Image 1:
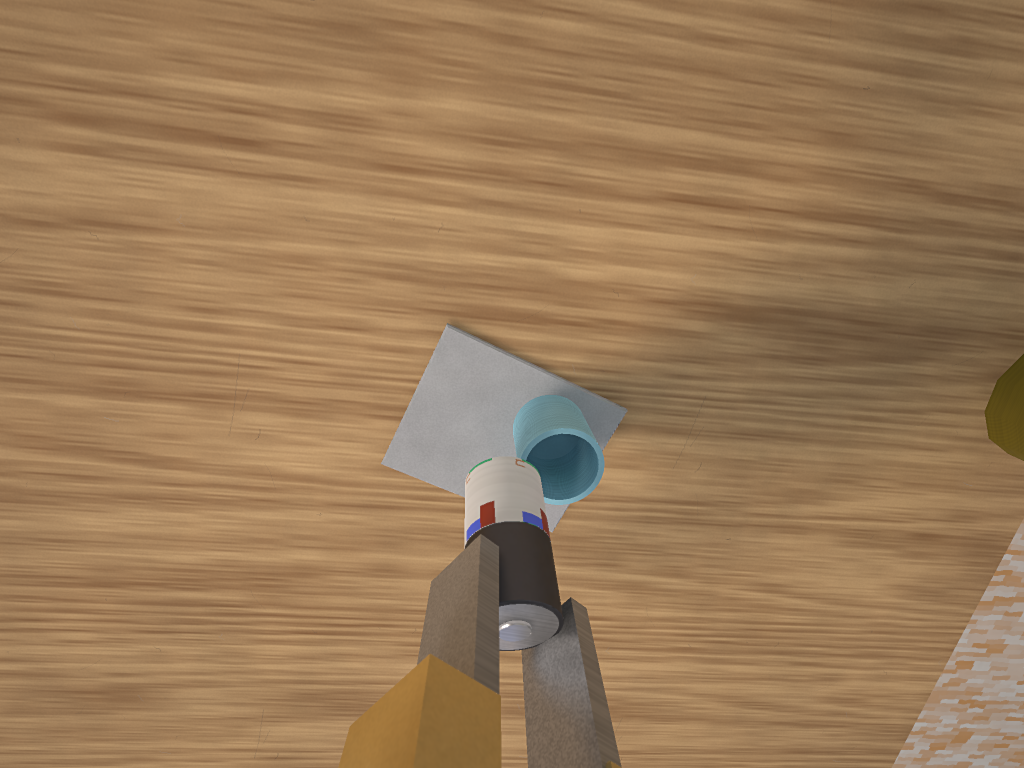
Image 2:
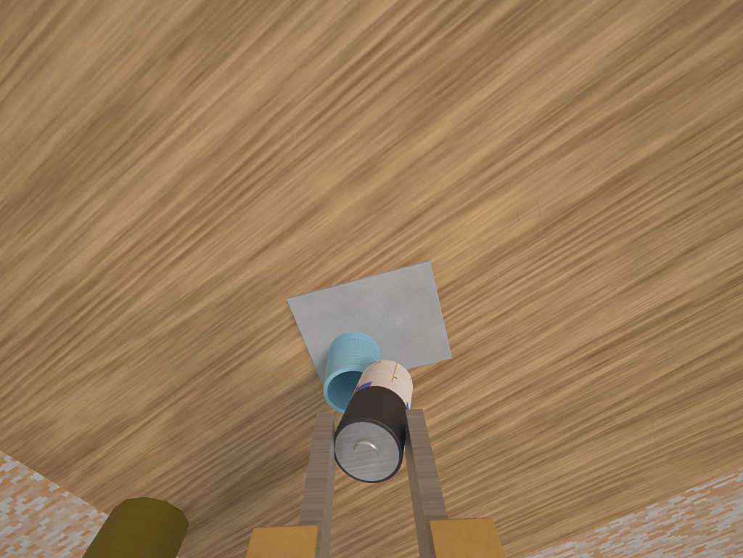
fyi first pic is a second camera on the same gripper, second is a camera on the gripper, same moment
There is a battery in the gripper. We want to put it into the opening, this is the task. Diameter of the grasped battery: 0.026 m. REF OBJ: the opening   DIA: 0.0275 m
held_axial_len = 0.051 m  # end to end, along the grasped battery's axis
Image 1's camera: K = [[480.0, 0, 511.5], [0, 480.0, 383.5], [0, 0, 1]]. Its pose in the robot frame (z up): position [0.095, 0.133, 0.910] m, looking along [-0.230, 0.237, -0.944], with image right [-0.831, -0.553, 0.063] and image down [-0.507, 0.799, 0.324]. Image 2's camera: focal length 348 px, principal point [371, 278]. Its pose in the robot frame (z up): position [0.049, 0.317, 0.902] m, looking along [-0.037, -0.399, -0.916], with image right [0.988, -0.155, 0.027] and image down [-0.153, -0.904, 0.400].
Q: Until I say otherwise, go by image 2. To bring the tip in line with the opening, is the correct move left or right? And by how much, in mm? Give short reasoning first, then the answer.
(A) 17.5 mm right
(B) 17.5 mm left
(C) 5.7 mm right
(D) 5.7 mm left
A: Tip at [386, 384], opening at [352, 391]
Gap along the axis ≈ 11.2 mm
Pushed straight in, it lands at [385, 369]
Its miss has a component of 32.9 px right
Scale that way ≈ 1.88 px/mm
Offset = 32.9 / 1.88 = 17.5 mm
Final answer: B
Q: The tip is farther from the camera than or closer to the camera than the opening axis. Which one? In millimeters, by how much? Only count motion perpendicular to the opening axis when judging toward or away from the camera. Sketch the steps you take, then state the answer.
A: Image 2: tip at [386, 384], opening at [352, 391]
Image 1: tip at [503, 482], opening at [561, 467]
Let g be the gap along the axis, d the offset away from image 2's camera, and s the offset to the right in image 2
s ≈ 17.5 mm
In image 2 it looks -3.8 mm out along the axis: 0.66 g + 0.75 d - 0.05 s = -3.8
In image 1 it looks -1.3 mm out along the axis: 0.51 g - 0.44 d - 0.74 s = -1.3
Solving: g = 11.1 mm, d = -13.6 mm
Final answer: 13.6 mm closer
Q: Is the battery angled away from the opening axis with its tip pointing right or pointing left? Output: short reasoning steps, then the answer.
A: Tip at [386, 384]
50 mm back along its center line: [366, 452]
If it were straight, that would be at [395, 477]
The difference has a component of 28.8 px left
At about 2.79 px/mm, that's 28.8 / 2.79 = 10.3 mm
Its tail end leans asin(10.3 / 50) = 12° that way, so its tip points right
Final answer: Right
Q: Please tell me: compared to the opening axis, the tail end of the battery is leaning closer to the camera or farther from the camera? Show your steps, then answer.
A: If it were straight, the battery would be seen about 41° from end-on
It's seen about 29° from end-on
Its tail end leans 41 - 29 = 12° closer to the camera, so its tip points farther from the camera
Final answer: Closer
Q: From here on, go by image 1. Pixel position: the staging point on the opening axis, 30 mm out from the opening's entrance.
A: [577, 514]
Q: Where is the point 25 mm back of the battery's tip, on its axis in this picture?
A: [507, 545]
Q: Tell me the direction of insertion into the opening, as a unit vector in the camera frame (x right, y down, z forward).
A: [-0.06, -0.32, 0.94]
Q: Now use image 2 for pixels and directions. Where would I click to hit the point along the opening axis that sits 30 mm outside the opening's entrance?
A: [351, 437]
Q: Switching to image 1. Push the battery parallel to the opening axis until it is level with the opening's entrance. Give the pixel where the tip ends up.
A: [501, 466]
